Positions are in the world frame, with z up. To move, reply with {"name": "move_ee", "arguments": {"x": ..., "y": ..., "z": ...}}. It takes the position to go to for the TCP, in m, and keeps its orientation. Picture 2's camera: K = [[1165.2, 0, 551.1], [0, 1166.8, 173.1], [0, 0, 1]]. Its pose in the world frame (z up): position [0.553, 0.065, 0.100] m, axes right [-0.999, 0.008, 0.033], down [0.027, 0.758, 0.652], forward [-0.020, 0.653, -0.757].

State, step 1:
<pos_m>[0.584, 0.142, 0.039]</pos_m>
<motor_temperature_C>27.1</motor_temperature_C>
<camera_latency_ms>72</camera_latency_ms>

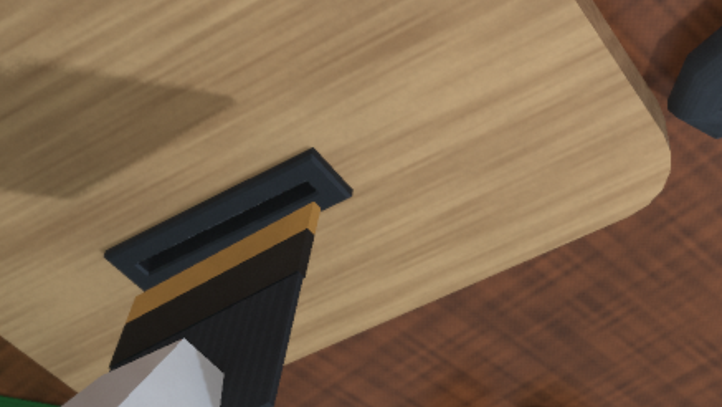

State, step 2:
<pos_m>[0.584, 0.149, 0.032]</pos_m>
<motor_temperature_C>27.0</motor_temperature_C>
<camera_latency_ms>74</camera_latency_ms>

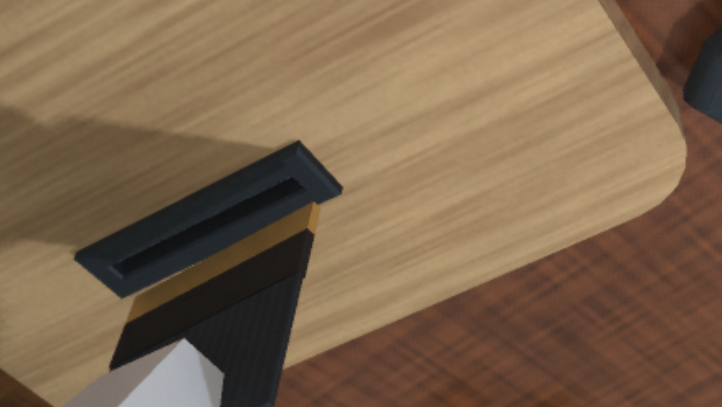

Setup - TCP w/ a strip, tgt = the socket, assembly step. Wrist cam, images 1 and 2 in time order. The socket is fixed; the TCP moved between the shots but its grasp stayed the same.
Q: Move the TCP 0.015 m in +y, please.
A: {"name": "move_ee", "arguments": {"x": 0.584, "y": 0.164, "z": 0.032}}
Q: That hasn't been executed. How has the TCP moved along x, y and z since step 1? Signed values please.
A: [0.000, 0.007, -0.007]
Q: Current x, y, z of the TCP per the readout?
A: [0.584, 0.149, 0.032]
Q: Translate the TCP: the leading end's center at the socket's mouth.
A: {"name": "move_ee", "arguments": {"x": 0.588, "y": 0.151, "z": 0.026}}
